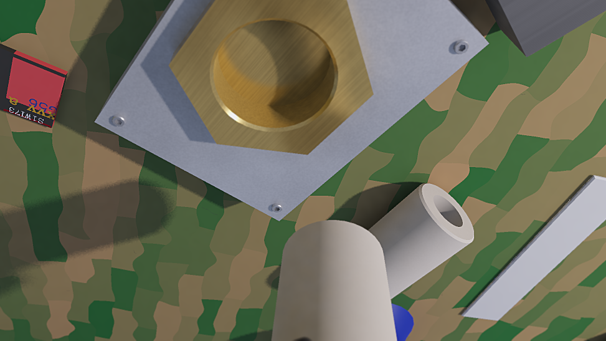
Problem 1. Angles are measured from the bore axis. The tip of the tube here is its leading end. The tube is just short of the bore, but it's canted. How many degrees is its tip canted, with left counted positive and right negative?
-5°

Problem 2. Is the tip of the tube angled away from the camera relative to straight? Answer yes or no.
yes

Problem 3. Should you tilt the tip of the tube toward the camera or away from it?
toward

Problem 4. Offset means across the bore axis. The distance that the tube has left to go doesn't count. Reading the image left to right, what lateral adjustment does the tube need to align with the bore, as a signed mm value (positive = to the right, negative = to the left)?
-13 mm

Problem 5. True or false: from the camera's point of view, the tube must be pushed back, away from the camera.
False

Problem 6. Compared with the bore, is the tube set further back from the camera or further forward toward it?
Further back
